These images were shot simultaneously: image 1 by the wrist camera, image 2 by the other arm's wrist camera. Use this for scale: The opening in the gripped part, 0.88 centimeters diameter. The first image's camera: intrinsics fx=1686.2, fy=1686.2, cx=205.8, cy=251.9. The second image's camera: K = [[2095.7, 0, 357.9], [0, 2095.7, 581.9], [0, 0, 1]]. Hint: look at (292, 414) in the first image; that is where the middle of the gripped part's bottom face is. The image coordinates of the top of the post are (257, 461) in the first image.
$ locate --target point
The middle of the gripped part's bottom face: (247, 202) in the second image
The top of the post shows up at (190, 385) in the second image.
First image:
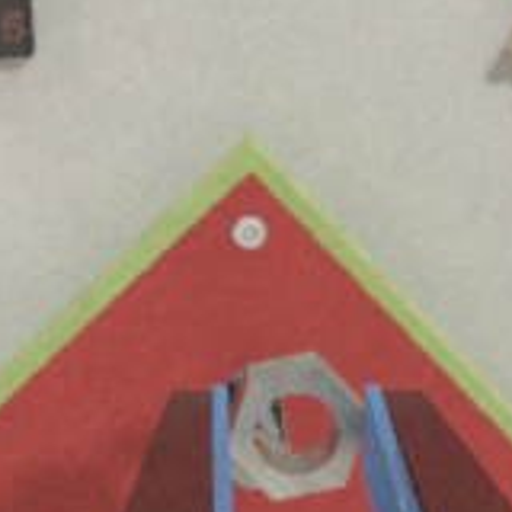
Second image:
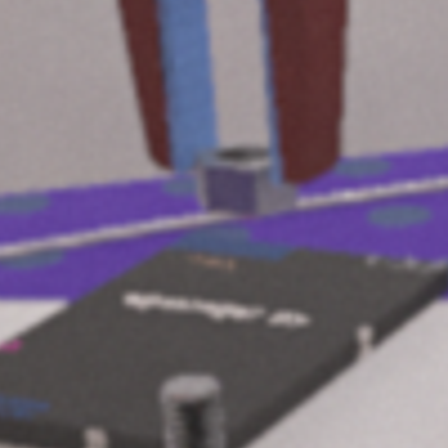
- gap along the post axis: 22.2 mm
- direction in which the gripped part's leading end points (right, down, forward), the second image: [0.02, 0.89, 0.45]
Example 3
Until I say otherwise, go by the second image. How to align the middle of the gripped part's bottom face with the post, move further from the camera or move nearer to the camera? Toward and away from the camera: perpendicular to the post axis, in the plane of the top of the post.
nearer
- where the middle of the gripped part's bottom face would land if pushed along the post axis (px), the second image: (259, 354)
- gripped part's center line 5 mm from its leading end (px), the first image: (295, 429)
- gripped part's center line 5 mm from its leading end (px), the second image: (245, 167)
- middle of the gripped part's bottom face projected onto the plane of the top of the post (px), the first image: (283, 353)
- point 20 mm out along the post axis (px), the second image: (177, 245)
